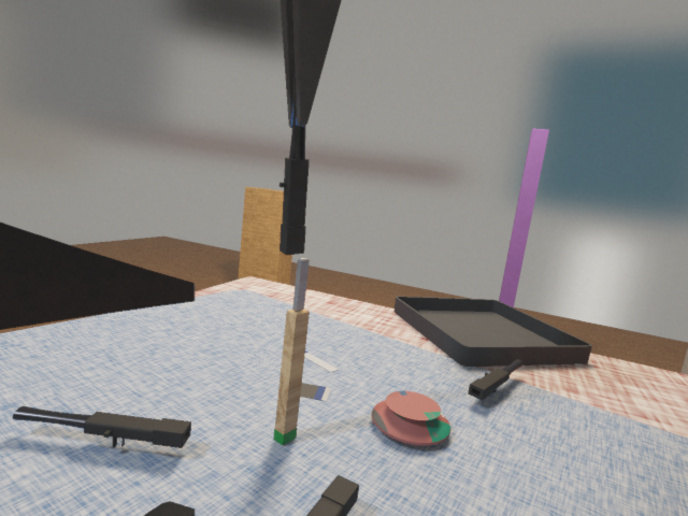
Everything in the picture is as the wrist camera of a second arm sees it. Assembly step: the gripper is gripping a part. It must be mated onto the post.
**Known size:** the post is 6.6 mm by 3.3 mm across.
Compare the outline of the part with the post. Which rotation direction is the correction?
Counterclockwise
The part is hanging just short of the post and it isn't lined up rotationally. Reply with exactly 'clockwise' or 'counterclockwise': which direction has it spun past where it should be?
clockwise
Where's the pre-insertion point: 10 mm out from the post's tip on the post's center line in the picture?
(305, 241)
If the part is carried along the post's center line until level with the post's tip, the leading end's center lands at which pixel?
(291, 254)
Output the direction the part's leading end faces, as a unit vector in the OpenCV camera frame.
[-0.10, 0.94, 0.33]
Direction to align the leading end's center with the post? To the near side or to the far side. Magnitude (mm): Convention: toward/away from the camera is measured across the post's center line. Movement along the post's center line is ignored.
Hard to tell from this view: probably between 20.0 mm to the near side and 6.0 mm to the near side. A closer look or another angle would help.
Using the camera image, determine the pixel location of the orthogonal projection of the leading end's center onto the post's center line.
(303, 256)
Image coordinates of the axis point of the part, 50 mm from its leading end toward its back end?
(296, 168)
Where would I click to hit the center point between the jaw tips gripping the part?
(297, 126)
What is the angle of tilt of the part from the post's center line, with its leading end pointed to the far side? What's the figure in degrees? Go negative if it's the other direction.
+9
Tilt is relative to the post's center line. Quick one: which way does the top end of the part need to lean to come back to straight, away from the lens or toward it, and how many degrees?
Away from the lens, 9°
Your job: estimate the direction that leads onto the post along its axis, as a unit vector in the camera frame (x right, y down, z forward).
[-0.12, 0.98, 0.18]
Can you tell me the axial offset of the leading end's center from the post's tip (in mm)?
1.3 mm
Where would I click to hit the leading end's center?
(291, 252)
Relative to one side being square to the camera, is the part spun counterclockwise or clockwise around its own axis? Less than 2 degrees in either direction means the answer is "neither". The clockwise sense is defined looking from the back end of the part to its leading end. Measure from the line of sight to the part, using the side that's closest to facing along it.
Counterclockwise
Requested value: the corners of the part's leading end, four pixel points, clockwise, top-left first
(279, 250), (297, 248), (304, 253), (286, 255)
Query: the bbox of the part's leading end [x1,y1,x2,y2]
[279, 248, 304, 255]
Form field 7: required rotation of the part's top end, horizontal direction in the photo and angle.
Right, 2°
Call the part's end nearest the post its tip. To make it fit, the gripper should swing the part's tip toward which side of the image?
Left
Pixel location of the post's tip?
(303, 258)
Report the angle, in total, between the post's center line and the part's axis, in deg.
9 degrees
